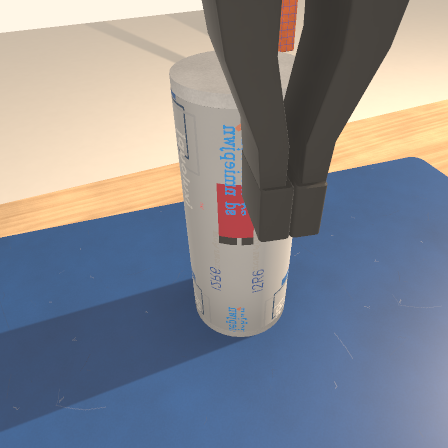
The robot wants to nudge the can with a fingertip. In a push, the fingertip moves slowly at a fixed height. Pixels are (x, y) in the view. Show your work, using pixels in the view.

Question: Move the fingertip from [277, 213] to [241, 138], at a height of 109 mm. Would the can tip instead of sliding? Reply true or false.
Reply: Center of mass: [239, 210]
The push is 109 mm up, and the edge of the base is 26 mm past the center of mass.
Tipping takes table friction over about 0.2, and most tables have more.
Answer: true
